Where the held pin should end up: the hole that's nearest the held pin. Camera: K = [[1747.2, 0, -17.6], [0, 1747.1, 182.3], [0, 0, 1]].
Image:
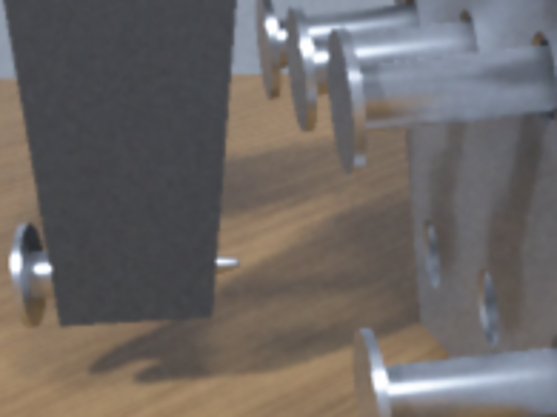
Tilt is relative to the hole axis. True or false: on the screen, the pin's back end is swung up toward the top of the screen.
True
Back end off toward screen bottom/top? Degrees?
Toward screen top, 3°
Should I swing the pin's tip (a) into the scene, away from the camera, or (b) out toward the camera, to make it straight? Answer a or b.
a
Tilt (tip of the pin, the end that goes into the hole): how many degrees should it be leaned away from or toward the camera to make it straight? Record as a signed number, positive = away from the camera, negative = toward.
13°
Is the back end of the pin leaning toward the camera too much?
No
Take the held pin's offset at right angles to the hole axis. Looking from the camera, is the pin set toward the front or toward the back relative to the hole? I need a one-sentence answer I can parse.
It is set toward the front.
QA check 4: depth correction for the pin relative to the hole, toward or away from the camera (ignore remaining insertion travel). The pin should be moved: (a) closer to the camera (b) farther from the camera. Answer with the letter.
b
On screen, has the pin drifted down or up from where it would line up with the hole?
Up
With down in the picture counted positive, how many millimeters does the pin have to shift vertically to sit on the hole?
1.3 mm
